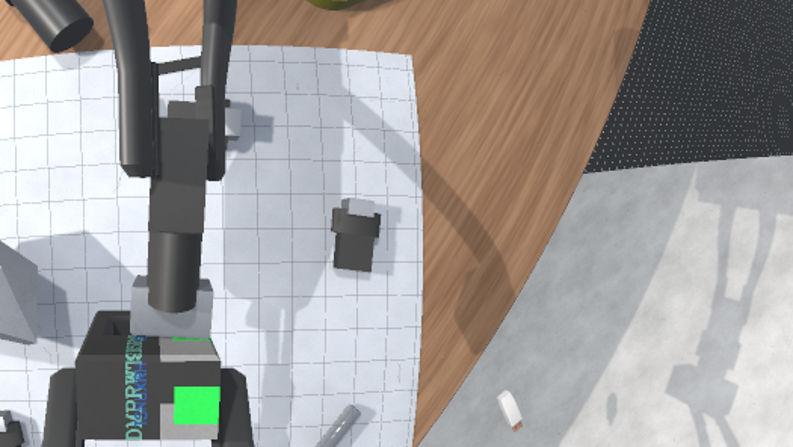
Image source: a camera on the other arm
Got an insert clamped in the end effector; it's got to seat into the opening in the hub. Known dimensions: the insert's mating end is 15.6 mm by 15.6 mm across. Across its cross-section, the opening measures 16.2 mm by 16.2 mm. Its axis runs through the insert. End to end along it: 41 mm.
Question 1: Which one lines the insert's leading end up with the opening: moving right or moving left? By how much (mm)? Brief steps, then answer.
Tip at x=170, y=327, opening at x=147, y=324
Gap along the axis ≈ 0.5 mm
Pushed straight in, it lands at x=170, y=330
Its miss has a component of 22.5 px right
Scale that way ≈ 4.74 px/mm
Offset = 22.5 / 4.74 = 4.7 mm
Answer: 4.7 mm left
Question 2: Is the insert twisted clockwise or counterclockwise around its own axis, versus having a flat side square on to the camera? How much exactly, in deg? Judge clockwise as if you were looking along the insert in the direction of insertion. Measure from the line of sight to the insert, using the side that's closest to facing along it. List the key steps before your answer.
Across its tip, its midline runs from x=134, y=325 to x=206, y=329
Square to the camera, that would run from x=134, y=325 to x=206, y=329
So it's rolled about 0°
Answer: 0°
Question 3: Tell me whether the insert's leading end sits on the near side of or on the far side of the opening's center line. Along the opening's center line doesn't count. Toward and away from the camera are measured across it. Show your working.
Tip at x=170, y=327, opening at x=147, y=324
Gap along the axis ≈ 0.5 mm
Pushed straight in, it lands at x=170, y=330
Its miss has a component of 5.3 px to the near side
Scale that way ≈ 1.12 px/mm
Offset = 5.3 / 1.12 = 4.7 mm
Answer: Near side
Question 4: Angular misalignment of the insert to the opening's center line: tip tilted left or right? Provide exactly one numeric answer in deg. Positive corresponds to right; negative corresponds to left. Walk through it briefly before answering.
Tip at x=170, y=327
30 mm back along its center line: x=178, y=181
If it were straight, that would be at x=171, y=180
The difference has a component of 6.8 px right
At about 5.04 px/mm, that's 6.8 / 5.04 = 1.3 mm
Its tail end leans asin(1.3 / 30) = 2° that way, so its tip points left
Answer: -2
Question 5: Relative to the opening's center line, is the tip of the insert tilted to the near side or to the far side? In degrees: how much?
0°
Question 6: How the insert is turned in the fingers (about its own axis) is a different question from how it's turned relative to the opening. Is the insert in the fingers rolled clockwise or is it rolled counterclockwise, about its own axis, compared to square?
Counterclockwise
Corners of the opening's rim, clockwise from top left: x=112, y=316, x=183, y=316, x=188, y=334, x=107, y=334
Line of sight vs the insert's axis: 76°
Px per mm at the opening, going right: 4.6
